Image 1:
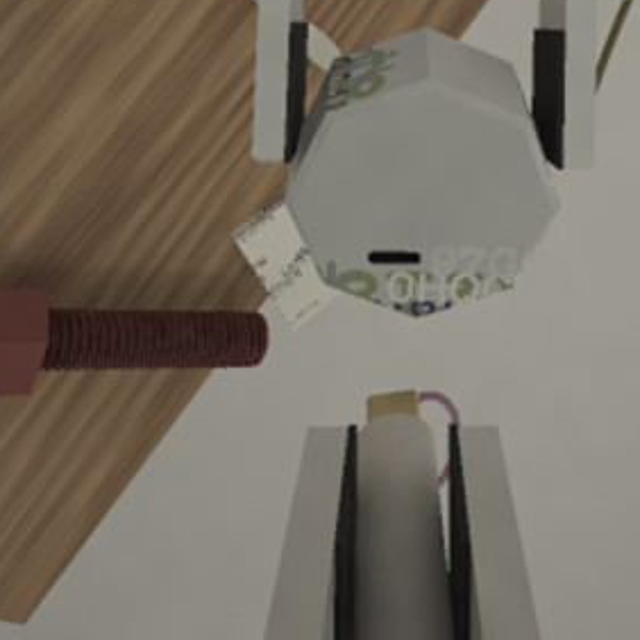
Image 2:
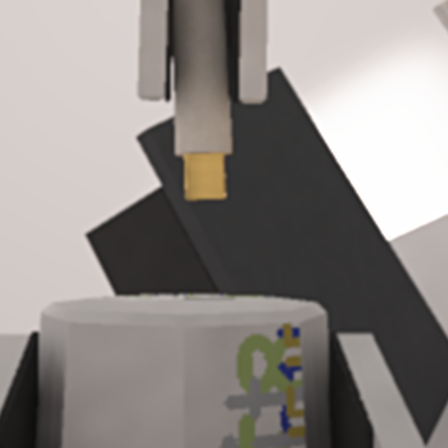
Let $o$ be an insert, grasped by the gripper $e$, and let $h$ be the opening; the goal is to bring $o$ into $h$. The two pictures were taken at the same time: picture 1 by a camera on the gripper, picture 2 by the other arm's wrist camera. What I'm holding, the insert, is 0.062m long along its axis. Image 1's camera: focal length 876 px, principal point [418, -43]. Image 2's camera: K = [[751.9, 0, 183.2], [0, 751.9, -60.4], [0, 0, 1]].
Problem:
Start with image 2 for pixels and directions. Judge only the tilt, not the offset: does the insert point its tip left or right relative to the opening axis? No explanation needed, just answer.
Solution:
Right

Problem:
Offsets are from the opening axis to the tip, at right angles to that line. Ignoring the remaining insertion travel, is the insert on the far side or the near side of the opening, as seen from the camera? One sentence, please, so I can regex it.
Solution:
It is on the far side.

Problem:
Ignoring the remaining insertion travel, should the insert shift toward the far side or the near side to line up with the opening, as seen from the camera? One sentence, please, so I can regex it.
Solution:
It should shift toward the near side.

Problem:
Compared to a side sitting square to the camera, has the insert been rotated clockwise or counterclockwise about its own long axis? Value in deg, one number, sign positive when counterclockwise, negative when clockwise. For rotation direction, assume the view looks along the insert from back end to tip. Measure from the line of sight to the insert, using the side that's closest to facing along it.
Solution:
10.6

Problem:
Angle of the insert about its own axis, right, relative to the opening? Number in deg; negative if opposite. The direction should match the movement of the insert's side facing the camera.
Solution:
9.0

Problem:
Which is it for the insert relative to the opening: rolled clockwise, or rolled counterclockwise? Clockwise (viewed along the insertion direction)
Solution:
Counterclockwise

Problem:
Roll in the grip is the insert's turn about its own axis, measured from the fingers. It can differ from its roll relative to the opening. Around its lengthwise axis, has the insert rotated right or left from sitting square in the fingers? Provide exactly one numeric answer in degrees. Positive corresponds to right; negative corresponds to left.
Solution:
6.9

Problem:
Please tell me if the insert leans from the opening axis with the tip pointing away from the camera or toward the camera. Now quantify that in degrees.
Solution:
Away, 1.4 degrees

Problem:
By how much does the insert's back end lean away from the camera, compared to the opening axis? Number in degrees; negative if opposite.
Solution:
-1.4

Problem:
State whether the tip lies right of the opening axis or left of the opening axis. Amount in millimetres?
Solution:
Left, 0.3 mm
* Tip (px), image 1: [392, 396]
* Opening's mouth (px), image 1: [394, 257]
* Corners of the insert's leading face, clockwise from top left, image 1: [366, 395], [417, 388], [418, 396], [367, 404]
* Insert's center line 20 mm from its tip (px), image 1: [400, 572]
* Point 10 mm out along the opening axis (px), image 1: [394, 316]
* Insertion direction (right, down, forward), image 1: [-0.03, -0.31, 0.95]
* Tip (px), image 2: [205, 198]
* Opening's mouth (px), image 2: [209, 298]
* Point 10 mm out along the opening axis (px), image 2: [208, 212]
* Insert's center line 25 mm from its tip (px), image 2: [198, 25]
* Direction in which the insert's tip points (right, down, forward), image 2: [0.03, 0.94, -0.35]
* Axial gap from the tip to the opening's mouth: 12.1 mm
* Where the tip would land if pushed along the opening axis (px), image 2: [206, 294]
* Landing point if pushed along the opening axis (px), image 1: [392, 318]

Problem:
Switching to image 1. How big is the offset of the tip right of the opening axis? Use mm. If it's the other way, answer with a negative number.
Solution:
-0.3

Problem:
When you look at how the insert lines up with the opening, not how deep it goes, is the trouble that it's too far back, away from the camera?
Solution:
Yes

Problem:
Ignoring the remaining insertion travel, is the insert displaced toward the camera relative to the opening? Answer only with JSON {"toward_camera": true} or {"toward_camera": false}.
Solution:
{"toward_camera": false}
